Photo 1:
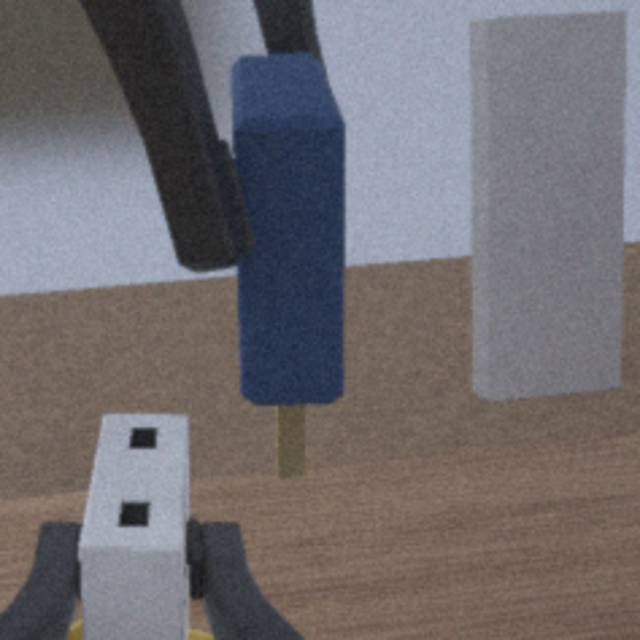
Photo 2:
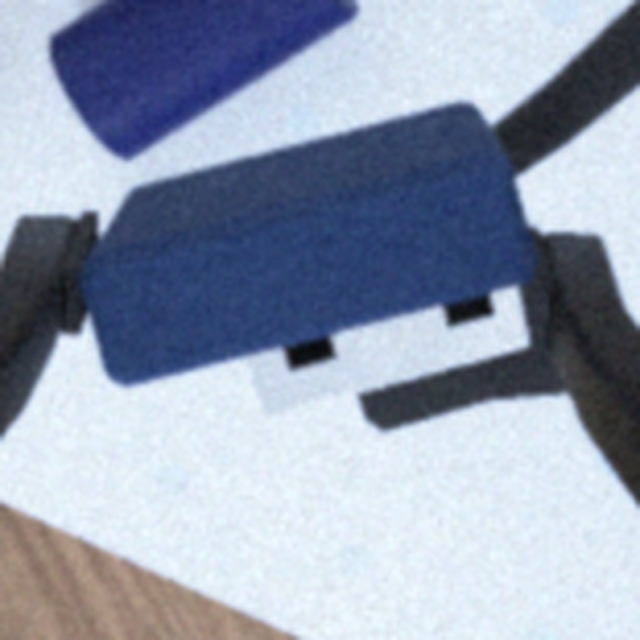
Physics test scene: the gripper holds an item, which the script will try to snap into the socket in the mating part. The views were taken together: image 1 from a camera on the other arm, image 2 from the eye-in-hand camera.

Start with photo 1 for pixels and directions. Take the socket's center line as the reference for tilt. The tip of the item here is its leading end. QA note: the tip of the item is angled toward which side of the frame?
Right
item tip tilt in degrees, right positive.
3
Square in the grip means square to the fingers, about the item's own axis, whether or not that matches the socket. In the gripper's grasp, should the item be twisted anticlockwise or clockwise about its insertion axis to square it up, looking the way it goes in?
Clockwise
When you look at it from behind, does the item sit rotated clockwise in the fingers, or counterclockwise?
counterclockwise
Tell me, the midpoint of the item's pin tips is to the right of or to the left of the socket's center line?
right
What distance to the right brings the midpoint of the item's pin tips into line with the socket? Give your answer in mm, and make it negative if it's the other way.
-22.9
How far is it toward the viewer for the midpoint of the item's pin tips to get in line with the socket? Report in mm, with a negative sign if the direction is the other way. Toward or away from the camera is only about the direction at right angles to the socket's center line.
4.0
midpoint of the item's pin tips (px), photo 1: (287, 433)
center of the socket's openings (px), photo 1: (139, 473)
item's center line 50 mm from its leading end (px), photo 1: (281, 121)
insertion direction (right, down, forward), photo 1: [0.01, 0.93, 0.37]
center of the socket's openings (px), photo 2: (388, 327)
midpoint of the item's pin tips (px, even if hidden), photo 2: (314, 172)
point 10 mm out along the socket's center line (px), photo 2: (391, 343)
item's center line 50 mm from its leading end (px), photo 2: (308, 259)
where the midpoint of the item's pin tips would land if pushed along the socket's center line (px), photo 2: (314, 167)
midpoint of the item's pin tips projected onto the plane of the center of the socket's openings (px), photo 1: (285, 464)
